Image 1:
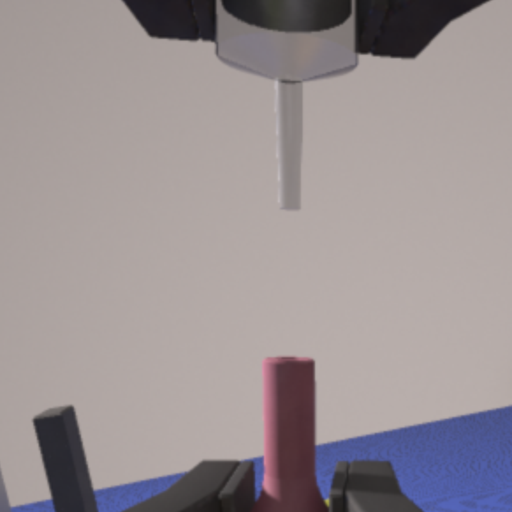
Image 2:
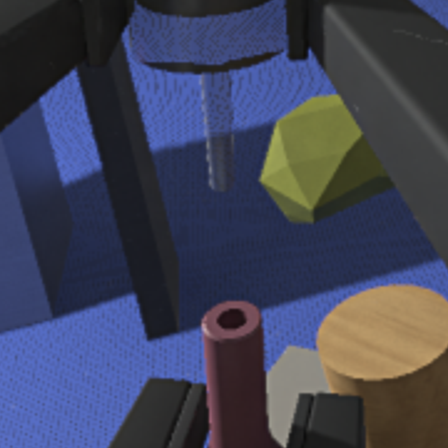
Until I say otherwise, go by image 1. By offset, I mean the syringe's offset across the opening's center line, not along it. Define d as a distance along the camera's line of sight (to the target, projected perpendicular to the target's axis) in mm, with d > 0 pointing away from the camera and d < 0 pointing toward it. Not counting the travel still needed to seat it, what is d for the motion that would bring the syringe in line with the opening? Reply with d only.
2.8
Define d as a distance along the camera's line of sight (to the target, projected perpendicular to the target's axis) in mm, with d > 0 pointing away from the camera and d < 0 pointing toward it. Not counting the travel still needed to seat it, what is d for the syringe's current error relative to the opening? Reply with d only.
-2.8
